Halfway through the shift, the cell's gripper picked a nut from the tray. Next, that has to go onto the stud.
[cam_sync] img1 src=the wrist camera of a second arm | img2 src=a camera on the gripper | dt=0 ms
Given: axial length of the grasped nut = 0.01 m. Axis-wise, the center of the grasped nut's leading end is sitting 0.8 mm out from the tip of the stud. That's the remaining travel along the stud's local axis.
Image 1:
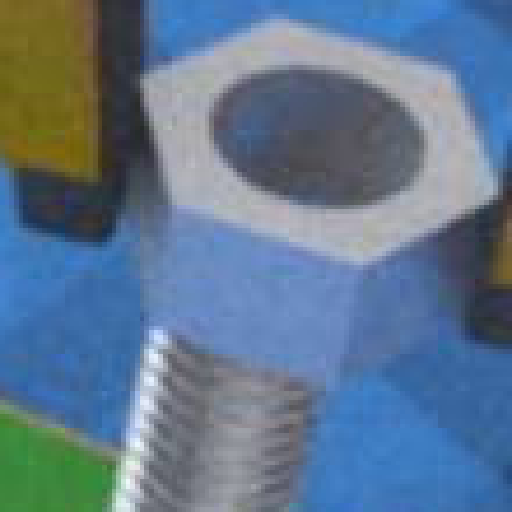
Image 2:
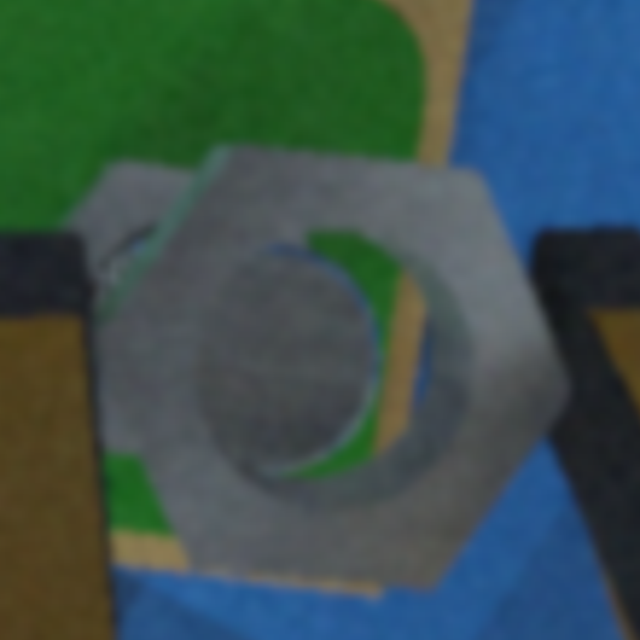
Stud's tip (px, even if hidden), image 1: (259, 270)
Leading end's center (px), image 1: (291, 262)
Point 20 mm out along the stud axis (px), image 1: (323, 11)
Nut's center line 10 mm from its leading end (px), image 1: (317, 138)
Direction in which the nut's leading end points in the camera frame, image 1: [-0.11, 0.75, 0.66]
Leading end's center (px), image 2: (305, 350)
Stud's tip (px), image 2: (268, 360)
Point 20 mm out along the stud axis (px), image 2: (343, 398)
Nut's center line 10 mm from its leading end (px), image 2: (336, 369)
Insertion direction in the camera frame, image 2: [-0.19, -0.02, 0.98]
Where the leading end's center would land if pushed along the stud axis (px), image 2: (303, 349)
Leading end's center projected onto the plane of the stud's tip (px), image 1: (288, 272)

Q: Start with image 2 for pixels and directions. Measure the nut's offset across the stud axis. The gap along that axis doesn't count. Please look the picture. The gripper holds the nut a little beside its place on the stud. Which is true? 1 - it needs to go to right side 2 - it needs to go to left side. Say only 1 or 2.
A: 2

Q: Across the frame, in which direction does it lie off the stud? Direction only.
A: right

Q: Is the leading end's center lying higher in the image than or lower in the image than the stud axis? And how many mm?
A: Higher, 0.5 mm
